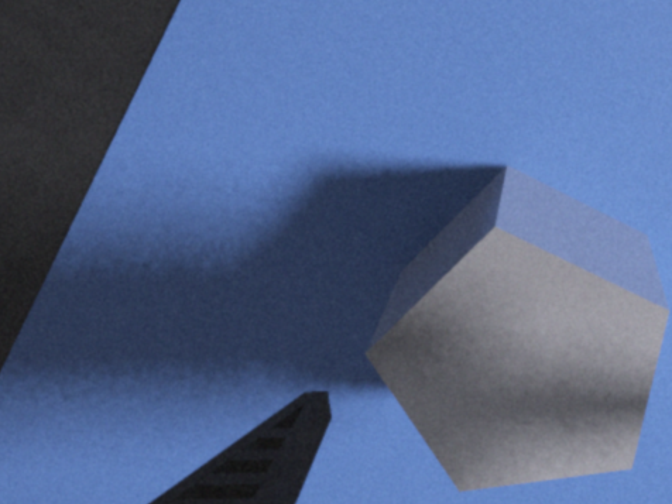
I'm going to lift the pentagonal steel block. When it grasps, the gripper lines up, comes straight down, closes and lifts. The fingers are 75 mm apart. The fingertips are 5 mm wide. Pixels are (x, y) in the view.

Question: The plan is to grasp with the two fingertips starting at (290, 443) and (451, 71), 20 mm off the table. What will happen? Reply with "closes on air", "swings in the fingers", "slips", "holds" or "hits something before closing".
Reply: closes on air
